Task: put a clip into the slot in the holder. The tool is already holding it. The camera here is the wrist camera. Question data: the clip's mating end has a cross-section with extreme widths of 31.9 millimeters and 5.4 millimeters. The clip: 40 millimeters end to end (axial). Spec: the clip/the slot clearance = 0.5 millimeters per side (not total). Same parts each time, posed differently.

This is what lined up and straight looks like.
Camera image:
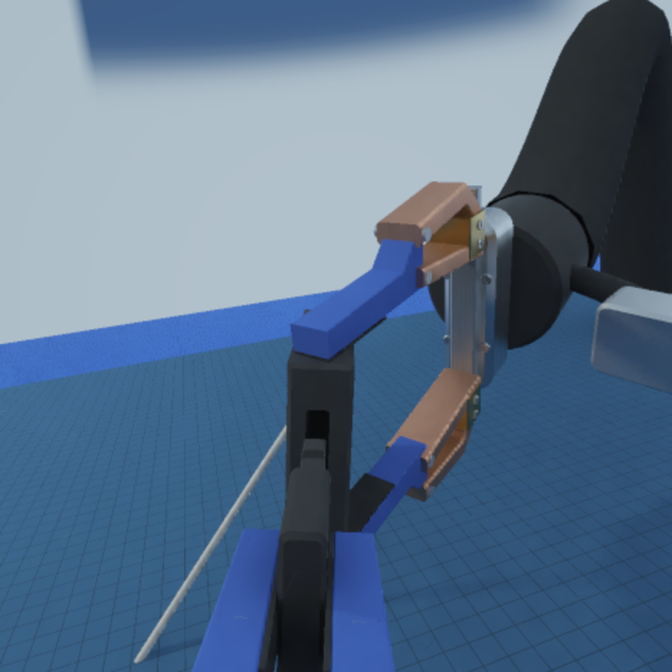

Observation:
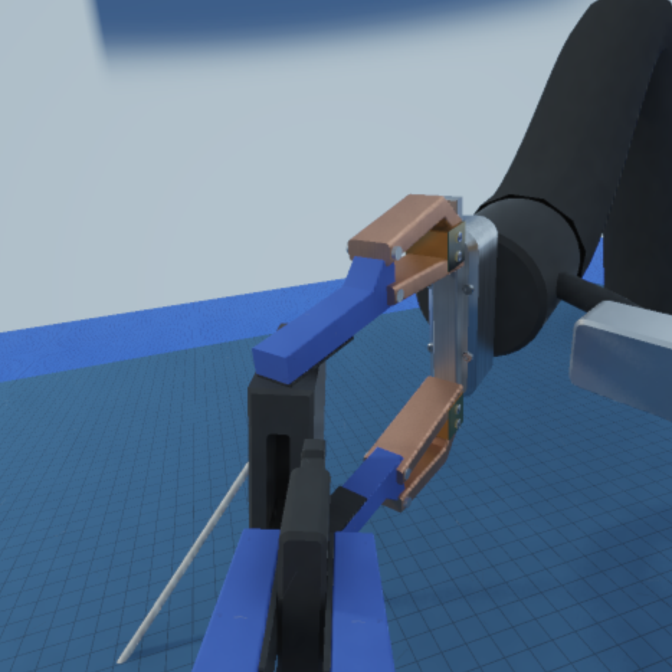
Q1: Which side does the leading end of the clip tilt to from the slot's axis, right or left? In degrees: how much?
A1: left, 1.1°

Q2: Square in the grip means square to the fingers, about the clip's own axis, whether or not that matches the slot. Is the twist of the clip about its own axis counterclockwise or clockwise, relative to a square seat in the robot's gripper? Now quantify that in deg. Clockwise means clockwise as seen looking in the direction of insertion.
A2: 0.0°

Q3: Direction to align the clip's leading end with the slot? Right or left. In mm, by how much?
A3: left, 9.4 mm

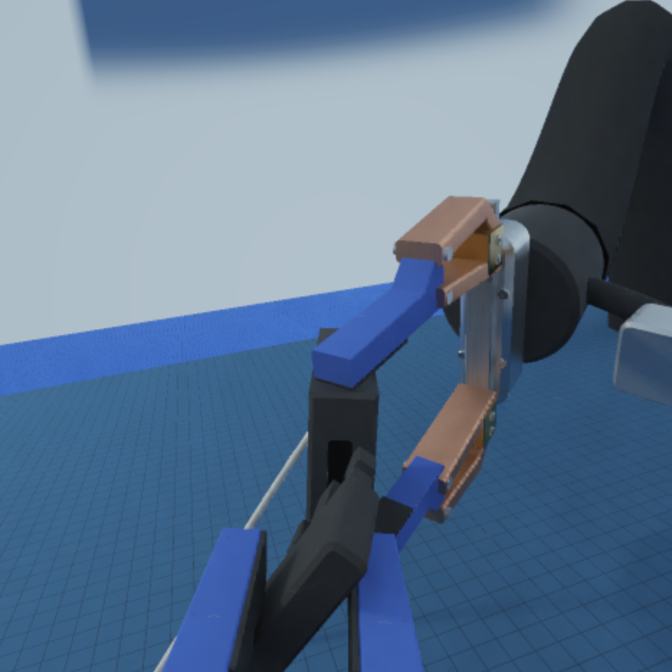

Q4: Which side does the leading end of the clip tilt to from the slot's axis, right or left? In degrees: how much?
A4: right, 9.7°

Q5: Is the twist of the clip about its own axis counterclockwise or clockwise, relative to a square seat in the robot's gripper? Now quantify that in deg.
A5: clockwise, 31.4°

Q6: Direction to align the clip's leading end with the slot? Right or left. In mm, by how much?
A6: right, 0.6 mm

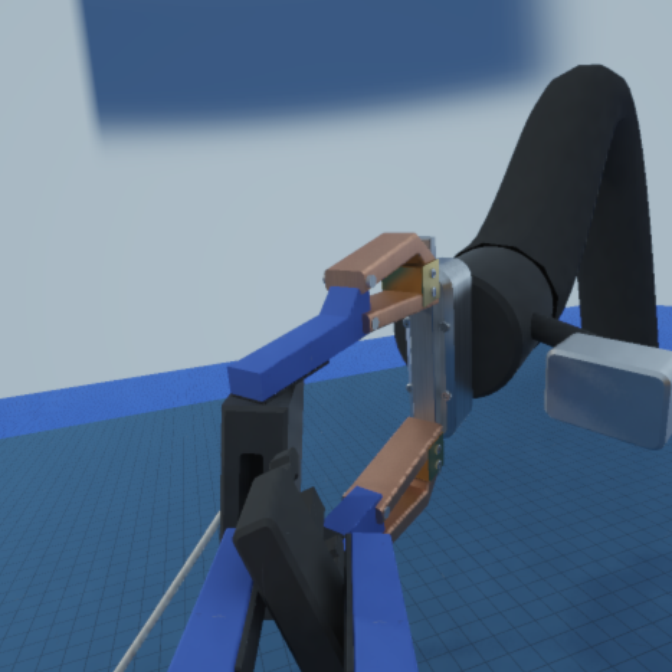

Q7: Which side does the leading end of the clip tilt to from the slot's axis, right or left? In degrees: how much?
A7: 0.0°

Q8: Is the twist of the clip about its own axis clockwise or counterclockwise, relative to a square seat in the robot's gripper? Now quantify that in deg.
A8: counterclockwise, 27.9°

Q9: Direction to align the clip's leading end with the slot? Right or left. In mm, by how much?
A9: left, 14.3 mm

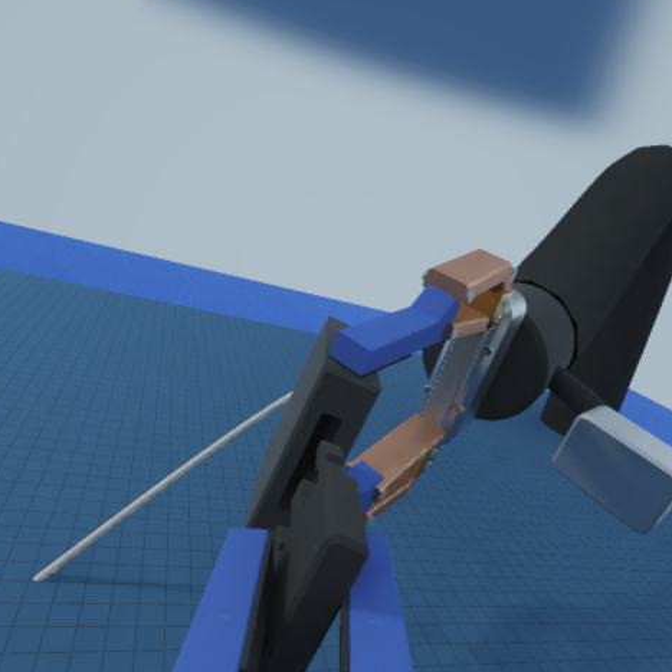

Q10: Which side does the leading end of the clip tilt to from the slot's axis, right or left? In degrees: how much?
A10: left, 3.6°

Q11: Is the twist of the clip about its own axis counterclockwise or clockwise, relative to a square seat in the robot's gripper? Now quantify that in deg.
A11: clockwise, 23.8°

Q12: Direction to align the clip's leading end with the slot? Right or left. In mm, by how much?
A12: left, 0.2 mm

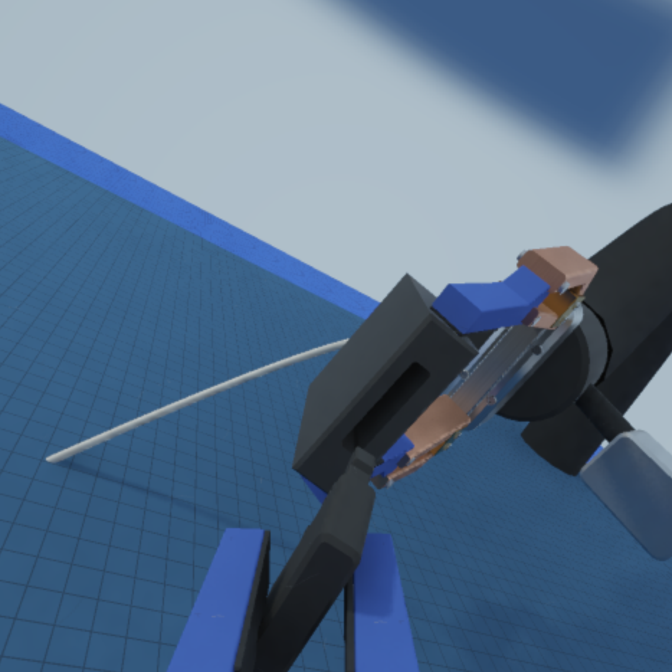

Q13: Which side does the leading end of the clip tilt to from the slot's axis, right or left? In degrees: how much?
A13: right, 9.7°

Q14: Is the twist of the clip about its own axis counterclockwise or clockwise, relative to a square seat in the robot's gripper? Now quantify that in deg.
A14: clockwise, 26.8°

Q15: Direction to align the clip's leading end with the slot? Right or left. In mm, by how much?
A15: right, 13.0 mm

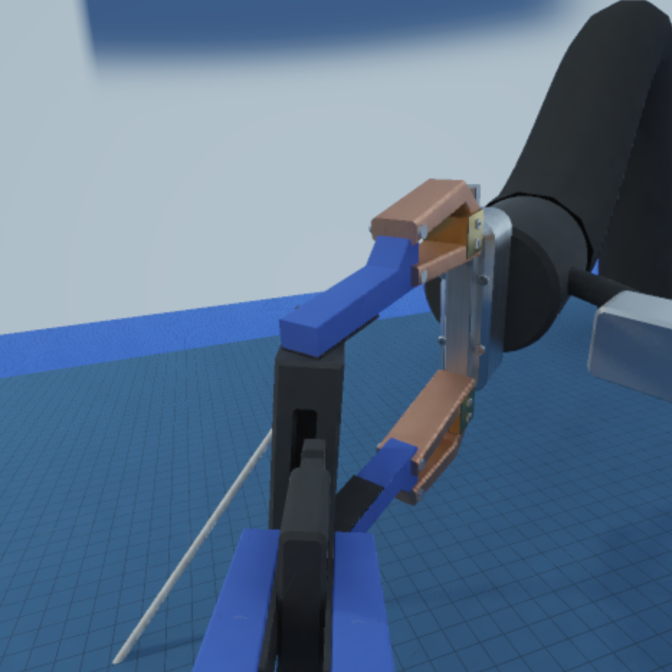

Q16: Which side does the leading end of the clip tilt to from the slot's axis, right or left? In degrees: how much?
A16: 0.0°

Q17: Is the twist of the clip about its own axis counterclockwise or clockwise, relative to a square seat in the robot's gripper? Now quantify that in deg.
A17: 0.0°

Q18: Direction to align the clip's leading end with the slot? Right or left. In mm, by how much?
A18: left, 3.7 mm

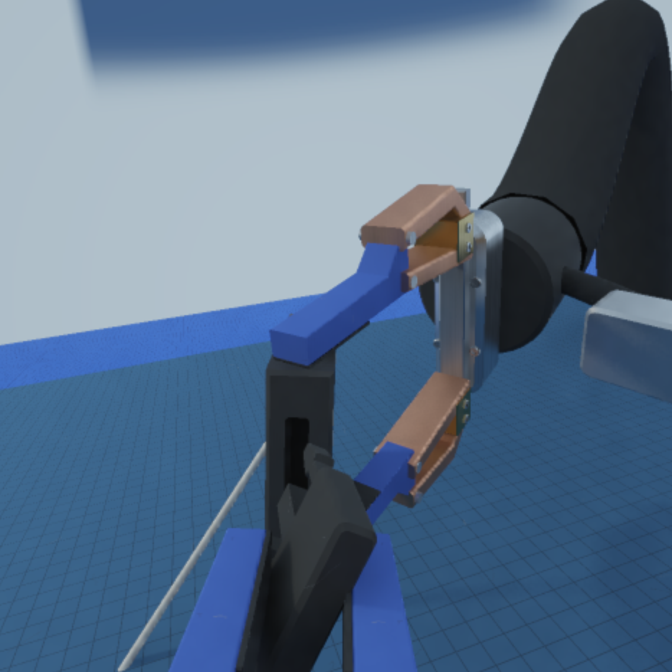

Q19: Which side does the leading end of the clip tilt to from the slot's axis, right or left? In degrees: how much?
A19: left, 10.7°

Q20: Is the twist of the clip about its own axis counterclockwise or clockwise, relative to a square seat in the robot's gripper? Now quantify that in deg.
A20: clockwise, 24.8°
